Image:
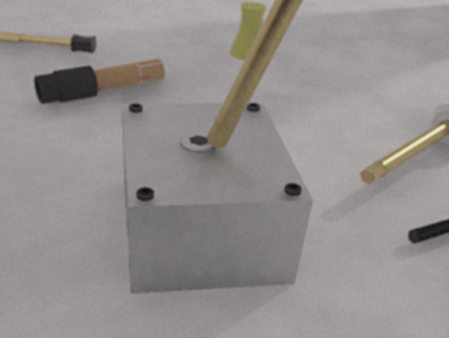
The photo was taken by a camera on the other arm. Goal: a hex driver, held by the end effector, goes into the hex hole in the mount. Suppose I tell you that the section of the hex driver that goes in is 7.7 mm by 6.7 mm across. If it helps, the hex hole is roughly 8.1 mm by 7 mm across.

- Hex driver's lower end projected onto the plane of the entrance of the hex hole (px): (215, 146)
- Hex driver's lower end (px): (215, 143)
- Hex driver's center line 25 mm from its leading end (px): (245, 84)
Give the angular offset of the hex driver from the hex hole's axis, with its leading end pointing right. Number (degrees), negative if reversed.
-19.4
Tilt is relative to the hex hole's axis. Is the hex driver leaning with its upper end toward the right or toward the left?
Its upper end is leaning toward the right.
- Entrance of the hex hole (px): (199, 140)
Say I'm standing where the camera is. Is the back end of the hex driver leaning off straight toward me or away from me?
Toward
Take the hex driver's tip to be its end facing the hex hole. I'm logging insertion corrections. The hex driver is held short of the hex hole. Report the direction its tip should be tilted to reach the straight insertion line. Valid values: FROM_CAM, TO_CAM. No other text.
TO_CAM
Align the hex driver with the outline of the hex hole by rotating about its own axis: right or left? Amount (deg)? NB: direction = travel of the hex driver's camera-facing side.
Unclear from this view: somewhere between 8.0° left and 21.0° right. I'd look again from closer, or from another side.
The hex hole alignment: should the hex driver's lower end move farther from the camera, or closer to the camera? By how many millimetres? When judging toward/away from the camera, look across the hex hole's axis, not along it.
3.2 mm farther
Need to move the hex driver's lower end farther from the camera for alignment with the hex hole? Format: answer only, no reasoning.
Yes
